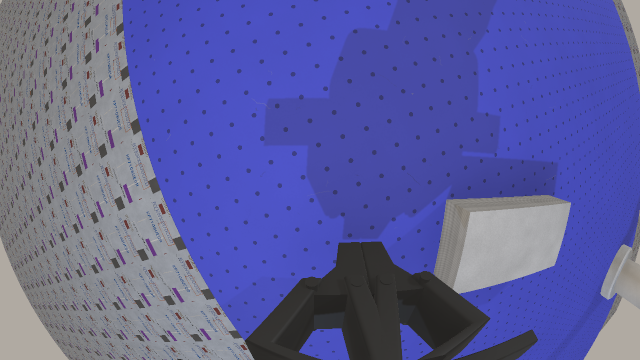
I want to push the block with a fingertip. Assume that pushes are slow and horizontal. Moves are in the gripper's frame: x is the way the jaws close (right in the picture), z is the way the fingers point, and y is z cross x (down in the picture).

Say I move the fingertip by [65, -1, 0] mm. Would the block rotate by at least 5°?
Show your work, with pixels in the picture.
The push goes from [357, 261] to [475, 248].
In the picture, it goes mostly right.
The center of mass is at [512, 238]. Projected to the push's height, it's at [518, 242].
The push's line passes through the center of mass.
Pushing right, through the center of mass, slides it with almost no turn.
Answer: No
